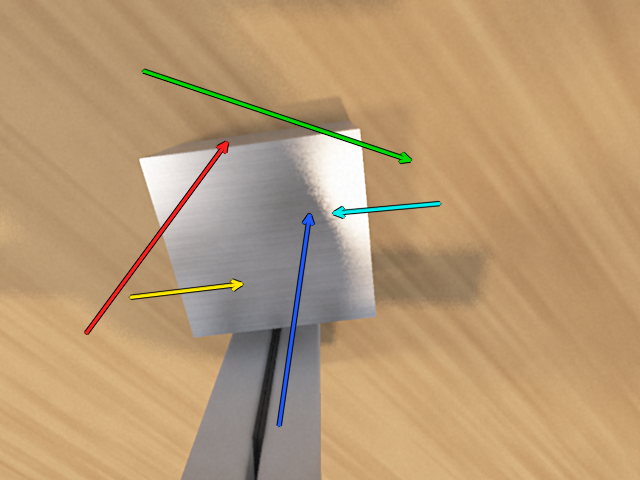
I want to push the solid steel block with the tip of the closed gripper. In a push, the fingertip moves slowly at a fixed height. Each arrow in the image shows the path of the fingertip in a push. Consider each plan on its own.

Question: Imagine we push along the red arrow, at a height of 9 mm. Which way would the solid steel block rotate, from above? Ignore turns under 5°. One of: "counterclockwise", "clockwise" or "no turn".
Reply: clockwise

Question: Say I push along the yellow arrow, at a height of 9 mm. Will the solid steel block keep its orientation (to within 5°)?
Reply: No.
